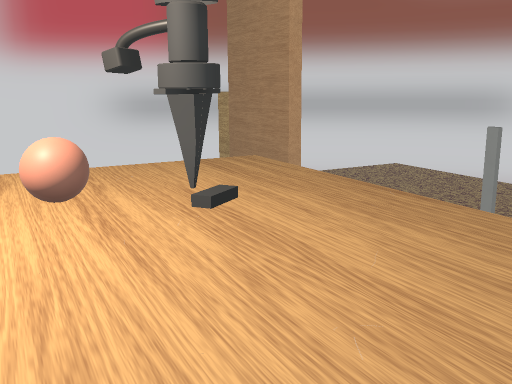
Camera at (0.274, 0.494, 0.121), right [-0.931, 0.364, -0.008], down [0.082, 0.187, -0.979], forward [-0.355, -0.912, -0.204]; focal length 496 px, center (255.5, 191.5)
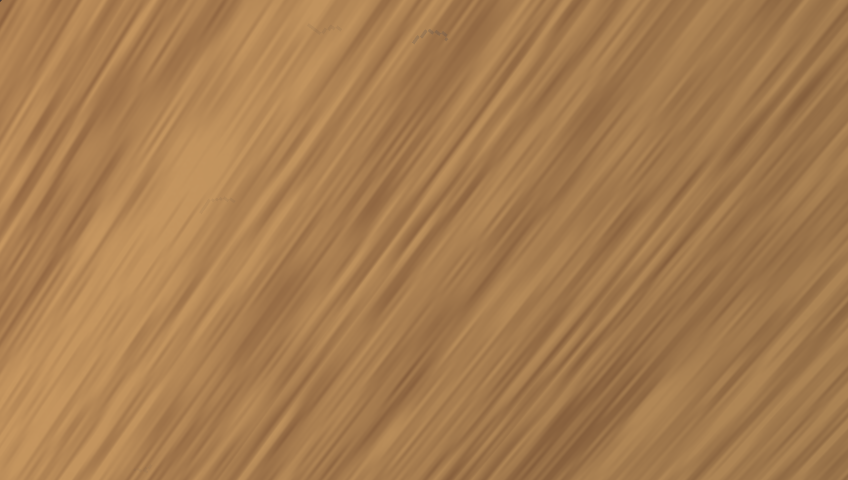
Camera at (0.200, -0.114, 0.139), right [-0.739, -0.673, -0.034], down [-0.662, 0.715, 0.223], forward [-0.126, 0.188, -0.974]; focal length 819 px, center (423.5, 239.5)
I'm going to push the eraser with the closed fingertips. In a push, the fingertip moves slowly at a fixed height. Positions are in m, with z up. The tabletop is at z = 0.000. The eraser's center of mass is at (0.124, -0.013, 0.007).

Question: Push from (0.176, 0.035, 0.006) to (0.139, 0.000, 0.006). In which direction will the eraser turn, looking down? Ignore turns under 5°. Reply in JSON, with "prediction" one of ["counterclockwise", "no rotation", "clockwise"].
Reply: {"prediction": "no rotation"}
